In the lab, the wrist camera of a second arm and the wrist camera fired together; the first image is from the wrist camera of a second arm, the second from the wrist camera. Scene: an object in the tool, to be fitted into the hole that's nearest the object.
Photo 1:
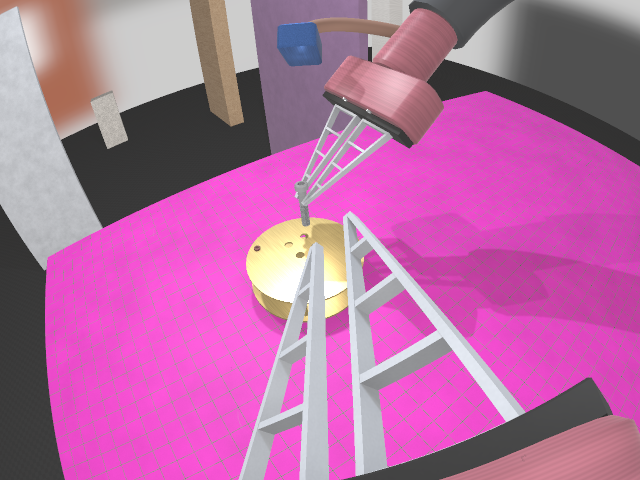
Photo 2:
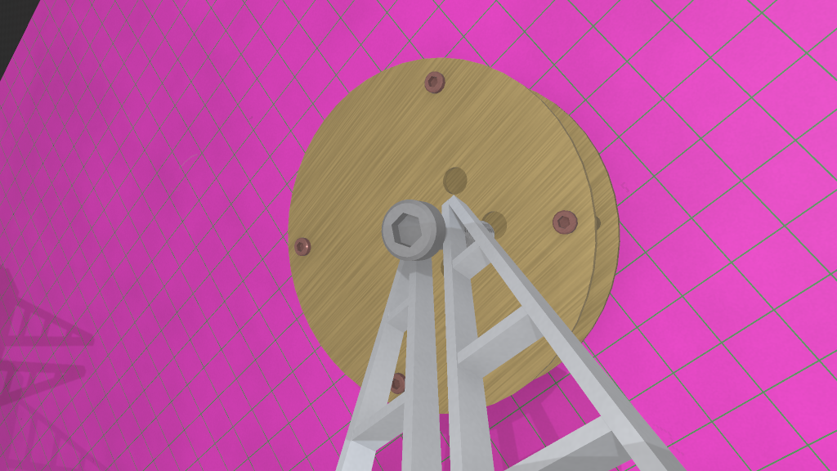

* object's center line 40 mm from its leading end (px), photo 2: (415, 230)
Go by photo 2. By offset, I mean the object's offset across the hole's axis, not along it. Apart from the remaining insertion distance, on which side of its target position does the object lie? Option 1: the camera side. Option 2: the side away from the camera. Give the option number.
1
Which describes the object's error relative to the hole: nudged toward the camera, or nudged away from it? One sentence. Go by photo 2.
It's nudged toward the camera.
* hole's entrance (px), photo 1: (304, 236)
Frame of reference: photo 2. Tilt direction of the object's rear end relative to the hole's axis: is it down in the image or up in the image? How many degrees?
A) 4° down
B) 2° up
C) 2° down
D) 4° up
B
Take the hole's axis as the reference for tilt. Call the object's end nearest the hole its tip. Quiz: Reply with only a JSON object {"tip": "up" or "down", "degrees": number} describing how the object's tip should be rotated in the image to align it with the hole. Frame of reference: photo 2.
{"tip": "up", "degrees": 2}
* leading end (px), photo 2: (481, 235)
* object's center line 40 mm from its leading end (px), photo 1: (301, 187)
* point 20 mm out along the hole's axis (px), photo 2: (462, 224)
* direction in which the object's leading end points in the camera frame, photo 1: [0.08, 0.80, 0.60]
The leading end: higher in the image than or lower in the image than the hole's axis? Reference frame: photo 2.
lower
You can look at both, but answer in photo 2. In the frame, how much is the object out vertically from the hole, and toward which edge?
2.8 mm, toward the bottom edge
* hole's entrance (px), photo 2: (493, 225)
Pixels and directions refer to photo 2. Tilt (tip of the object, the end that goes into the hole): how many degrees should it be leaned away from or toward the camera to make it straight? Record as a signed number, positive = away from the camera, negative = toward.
-6°
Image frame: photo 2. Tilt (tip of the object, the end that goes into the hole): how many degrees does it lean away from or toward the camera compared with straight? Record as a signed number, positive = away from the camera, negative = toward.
6°
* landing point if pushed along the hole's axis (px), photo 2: (501, 235)
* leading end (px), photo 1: (306, 224)
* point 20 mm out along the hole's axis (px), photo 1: (302, 220)
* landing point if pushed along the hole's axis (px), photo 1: (307, 234)
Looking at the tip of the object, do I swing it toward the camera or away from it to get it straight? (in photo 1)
Away
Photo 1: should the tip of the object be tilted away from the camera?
yes
